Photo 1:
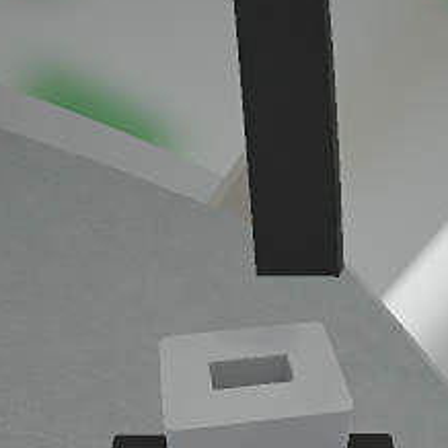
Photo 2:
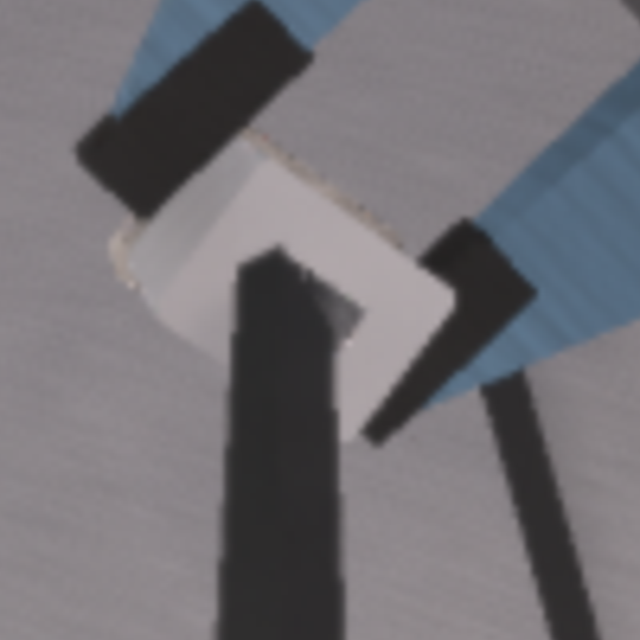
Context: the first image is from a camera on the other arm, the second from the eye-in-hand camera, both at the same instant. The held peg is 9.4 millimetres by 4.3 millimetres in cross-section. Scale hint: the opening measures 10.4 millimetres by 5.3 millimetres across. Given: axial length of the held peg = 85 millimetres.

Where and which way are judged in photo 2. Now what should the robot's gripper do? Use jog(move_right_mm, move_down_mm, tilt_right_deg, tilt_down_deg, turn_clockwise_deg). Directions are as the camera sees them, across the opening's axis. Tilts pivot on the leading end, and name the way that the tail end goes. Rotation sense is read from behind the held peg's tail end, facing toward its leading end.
jog(4.6, 3.7, 10, -16, -23)

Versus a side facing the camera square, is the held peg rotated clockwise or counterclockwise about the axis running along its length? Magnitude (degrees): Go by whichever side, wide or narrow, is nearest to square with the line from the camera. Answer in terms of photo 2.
29° counterclockwise
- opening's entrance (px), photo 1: x=250, y=370
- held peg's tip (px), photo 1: x=300, y=271
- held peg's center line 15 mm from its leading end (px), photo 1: x=292, y=141
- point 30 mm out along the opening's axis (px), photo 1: x=247, y=145
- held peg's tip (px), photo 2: x=285, y=298
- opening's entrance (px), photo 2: x=307, y=304
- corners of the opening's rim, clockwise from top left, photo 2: x=280, y=250, x=368, y=312, x=334, y=357, x=246, y=296
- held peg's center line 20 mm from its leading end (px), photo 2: x=284, y=419
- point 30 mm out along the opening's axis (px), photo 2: x=381, y=382
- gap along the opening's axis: 14.4 mm
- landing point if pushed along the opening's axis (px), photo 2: x=257, y=267
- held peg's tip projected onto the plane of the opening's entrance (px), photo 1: x=296, y=366

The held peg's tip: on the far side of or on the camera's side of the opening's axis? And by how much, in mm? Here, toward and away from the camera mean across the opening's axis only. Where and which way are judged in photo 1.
0.9 mm to the far side

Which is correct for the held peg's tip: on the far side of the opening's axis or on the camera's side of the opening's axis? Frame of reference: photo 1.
far side
